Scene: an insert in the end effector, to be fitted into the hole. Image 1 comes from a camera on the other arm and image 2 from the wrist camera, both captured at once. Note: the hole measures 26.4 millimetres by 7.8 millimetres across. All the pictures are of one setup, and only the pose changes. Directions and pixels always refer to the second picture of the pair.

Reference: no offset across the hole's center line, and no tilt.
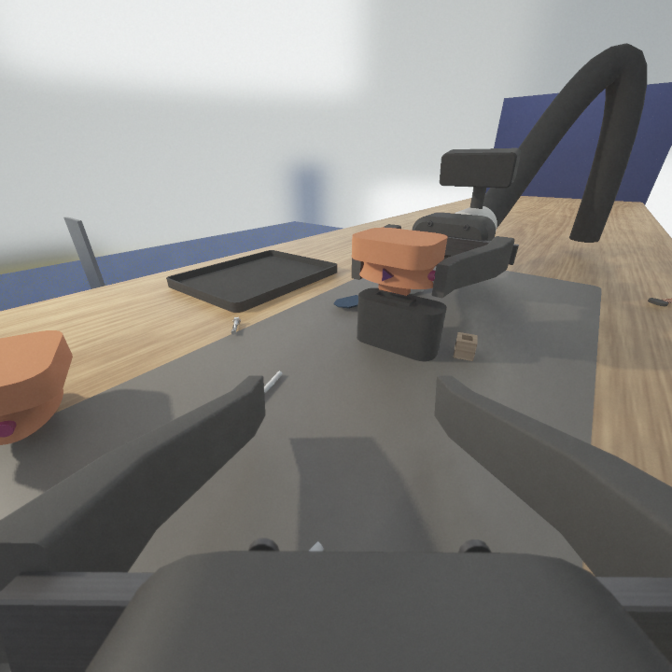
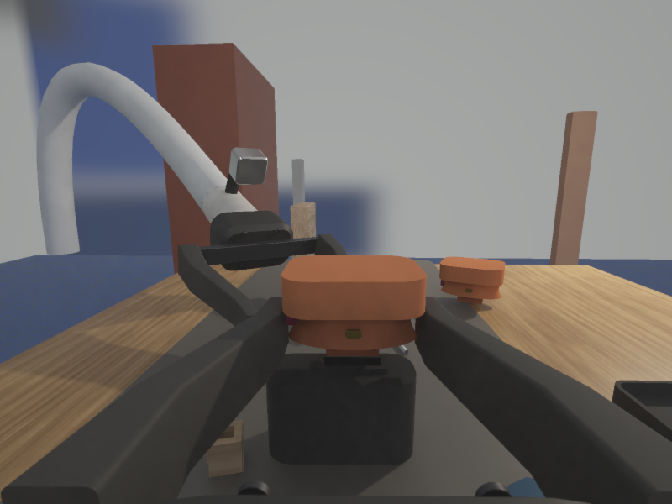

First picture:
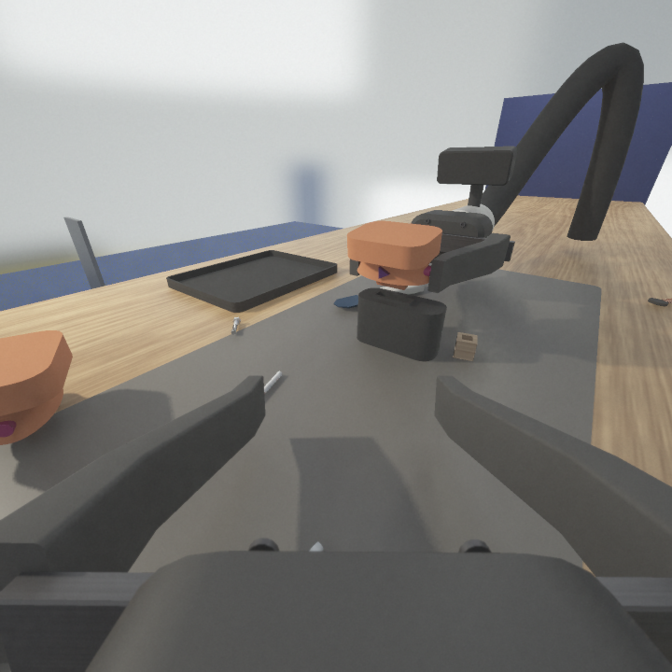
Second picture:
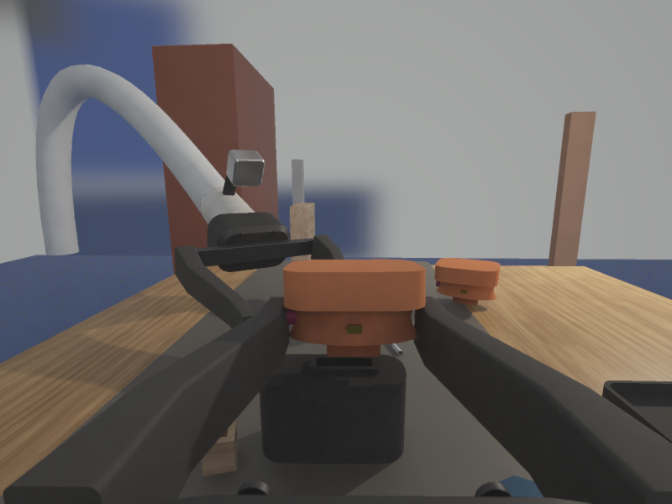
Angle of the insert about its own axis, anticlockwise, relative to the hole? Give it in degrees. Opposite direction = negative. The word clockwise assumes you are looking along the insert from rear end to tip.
0
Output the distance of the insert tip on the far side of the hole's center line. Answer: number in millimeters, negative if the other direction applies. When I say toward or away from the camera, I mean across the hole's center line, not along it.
-4.3
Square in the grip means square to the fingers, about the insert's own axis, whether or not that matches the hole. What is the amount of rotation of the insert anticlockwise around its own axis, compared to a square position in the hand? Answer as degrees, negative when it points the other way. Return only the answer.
0
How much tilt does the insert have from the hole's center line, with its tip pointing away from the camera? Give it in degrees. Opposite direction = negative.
-7
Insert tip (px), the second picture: [353, 354]
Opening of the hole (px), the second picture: [343, 362]
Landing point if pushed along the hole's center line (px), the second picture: [353, 366]

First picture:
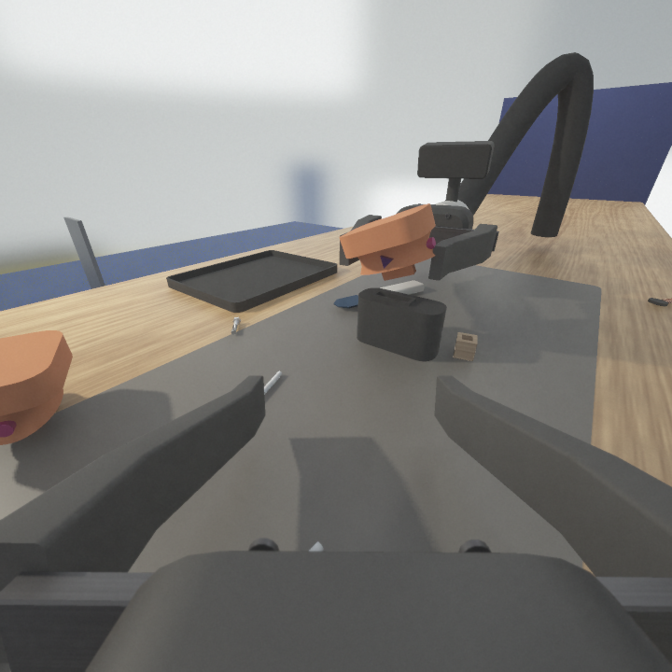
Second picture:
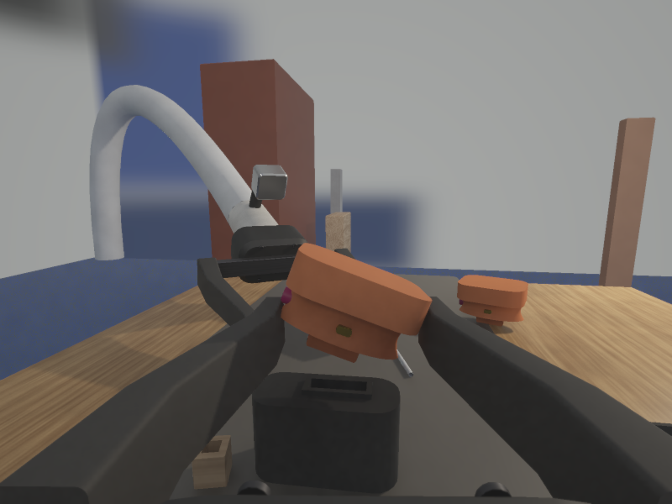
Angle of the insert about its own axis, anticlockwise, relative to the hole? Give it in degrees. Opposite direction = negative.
+6
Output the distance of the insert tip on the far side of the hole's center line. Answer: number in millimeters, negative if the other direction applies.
0.0
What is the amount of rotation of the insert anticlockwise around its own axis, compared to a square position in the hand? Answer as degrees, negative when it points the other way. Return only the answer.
+1
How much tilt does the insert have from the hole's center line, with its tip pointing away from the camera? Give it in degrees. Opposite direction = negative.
-3
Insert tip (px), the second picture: [330, 352]
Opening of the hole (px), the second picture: [337, 384]
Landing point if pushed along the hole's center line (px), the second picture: [330, 384]

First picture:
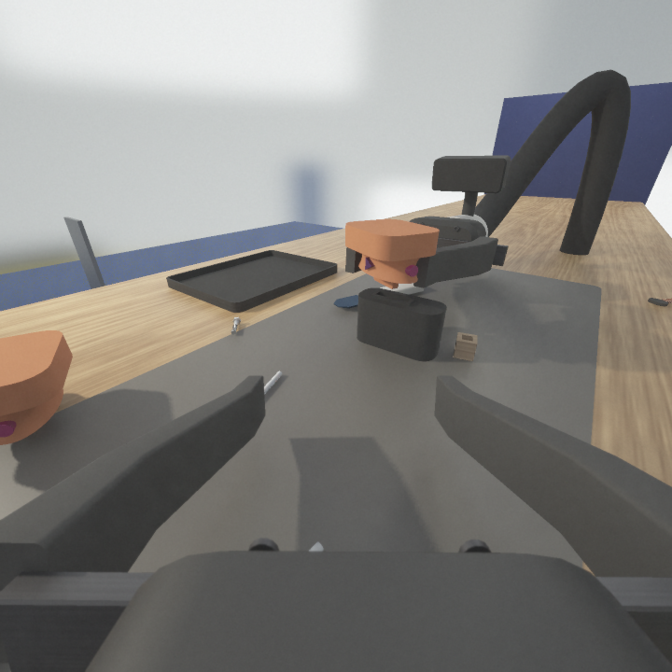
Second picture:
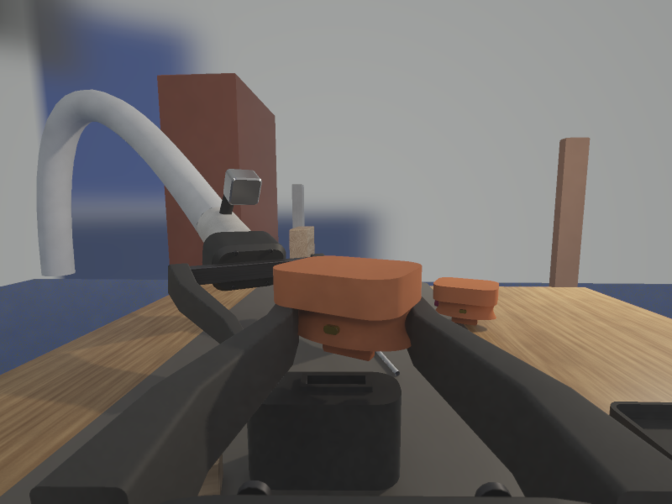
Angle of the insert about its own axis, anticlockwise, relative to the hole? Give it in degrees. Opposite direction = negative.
-28
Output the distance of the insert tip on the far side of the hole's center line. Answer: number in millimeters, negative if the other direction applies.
+4.4
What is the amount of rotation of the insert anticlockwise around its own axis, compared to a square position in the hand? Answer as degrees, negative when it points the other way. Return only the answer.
-28
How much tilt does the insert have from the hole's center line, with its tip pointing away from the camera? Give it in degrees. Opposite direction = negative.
0
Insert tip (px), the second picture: [348, 354]
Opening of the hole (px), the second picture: [336, 379]
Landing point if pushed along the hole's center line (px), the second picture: [348, 375]

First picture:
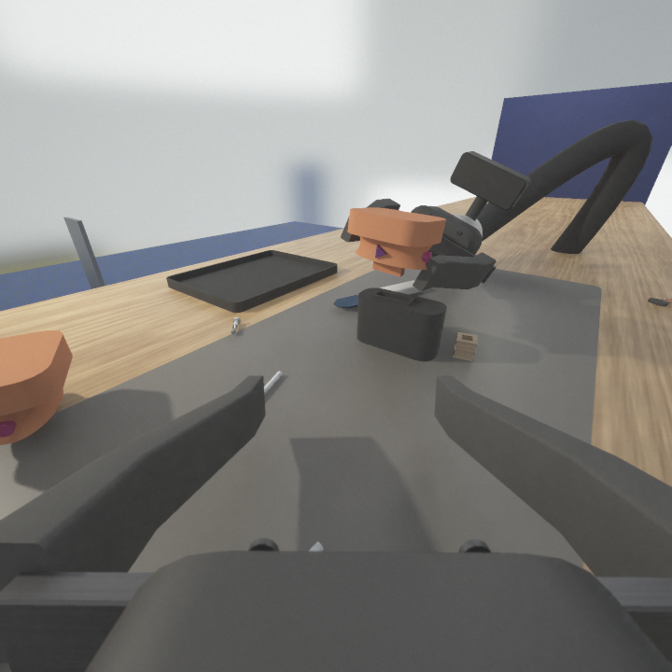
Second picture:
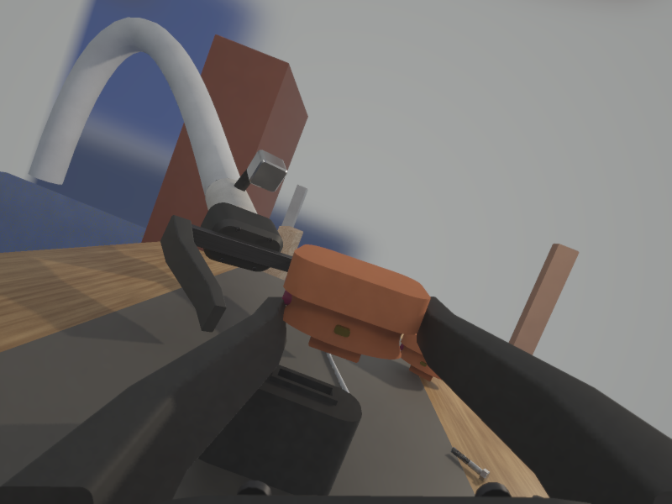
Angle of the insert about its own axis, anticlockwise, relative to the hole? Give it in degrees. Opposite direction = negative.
-4
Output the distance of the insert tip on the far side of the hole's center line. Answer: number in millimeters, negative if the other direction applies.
+0.7
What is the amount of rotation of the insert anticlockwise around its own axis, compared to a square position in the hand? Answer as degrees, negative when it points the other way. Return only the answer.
-4
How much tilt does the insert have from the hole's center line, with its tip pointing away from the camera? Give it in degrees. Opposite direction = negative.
+4
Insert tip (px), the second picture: [333, 352]
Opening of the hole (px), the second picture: [305, 381]
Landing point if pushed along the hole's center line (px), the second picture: [319, 387]

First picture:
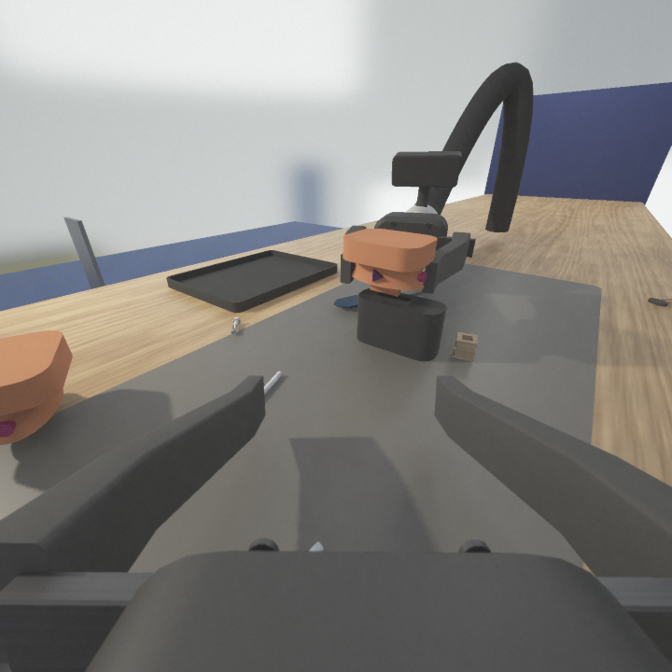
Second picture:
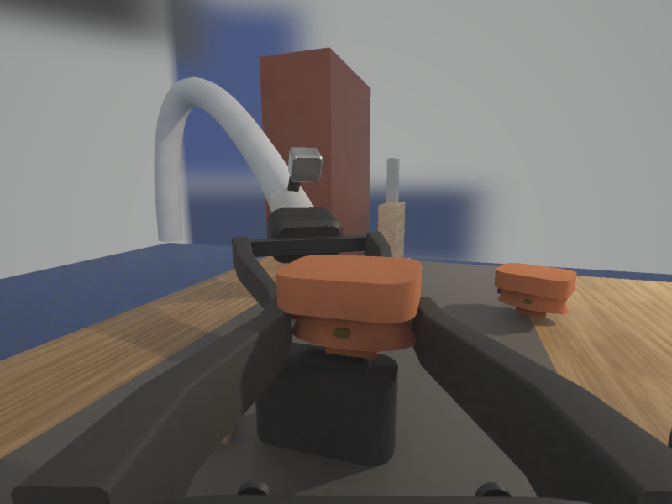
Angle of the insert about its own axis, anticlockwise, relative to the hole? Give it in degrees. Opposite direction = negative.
-1
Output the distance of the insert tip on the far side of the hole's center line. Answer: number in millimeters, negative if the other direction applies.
-1.4
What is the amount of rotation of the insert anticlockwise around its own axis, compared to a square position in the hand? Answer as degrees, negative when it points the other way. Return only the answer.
-16
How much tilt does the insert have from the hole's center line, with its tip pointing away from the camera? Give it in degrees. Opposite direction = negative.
-1
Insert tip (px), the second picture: [351, 353]
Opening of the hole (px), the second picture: [336, 356]
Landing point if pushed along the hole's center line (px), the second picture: [351, 357]
